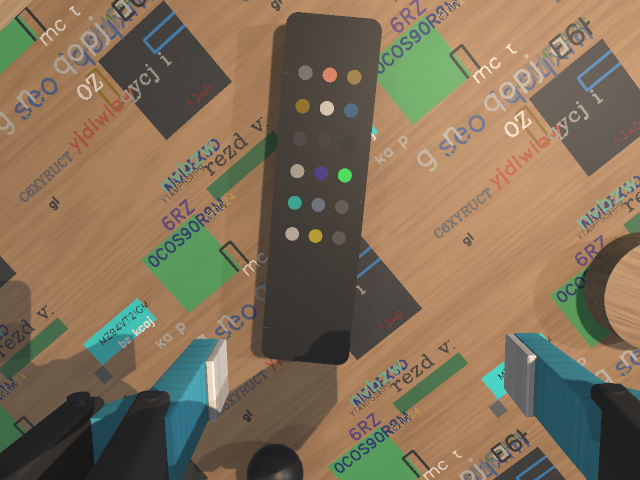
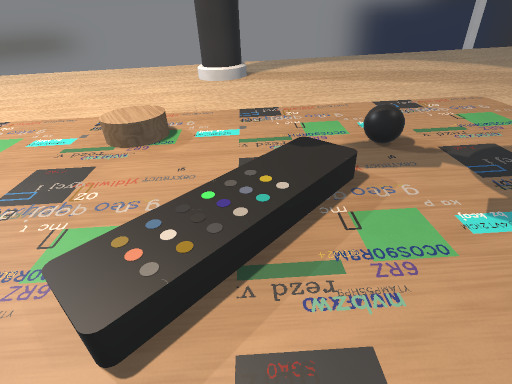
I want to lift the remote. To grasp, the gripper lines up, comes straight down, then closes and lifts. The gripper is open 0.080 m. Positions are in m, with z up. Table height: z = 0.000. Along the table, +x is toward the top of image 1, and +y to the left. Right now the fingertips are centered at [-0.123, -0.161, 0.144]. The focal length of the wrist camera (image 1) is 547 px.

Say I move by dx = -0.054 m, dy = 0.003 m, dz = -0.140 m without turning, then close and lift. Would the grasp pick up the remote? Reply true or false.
false
